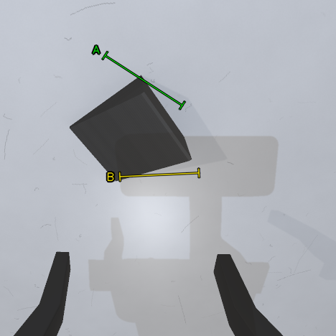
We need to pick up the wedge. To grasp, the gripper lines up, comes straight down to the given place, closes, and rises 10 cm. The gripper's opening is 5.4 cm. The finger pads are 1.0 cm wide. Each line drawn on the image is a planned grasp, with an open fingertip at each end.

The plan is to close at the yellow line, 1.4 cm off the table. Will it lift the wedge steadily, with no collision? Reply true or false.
false
